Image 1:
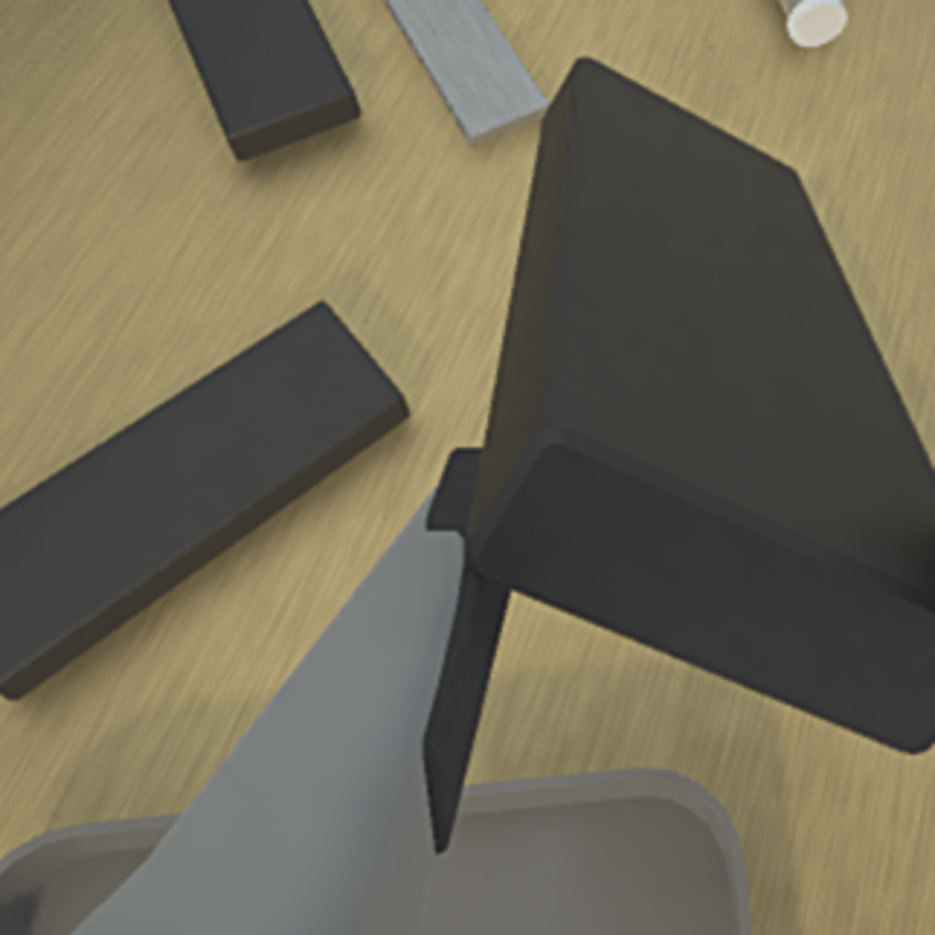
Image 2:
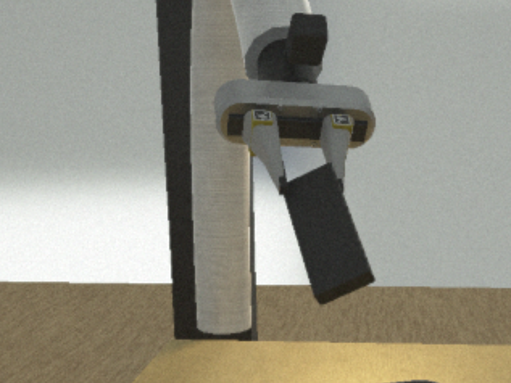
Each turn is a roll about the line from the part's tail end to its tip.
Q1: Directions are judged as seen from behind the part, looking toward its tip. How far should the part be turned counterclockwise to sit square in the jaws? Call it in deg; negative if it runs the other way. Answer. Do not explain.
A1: 31.0

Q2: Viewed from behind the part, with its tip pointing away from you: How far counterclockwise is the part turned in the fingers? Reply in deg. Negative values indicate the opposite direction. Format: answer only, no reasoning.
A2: -31.0

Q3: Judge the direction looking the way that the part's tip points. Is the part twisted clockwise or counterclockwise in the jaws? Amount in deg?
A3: 31.0 degrees clockwise

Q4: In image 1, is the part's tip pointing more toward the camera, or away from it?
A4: away

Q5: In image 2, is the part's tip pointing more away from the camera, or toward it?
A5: toward

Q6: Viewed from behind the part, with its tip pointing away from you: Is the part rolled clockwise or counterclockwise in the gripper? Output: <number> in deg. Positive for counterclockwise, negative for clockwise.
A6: -31.0
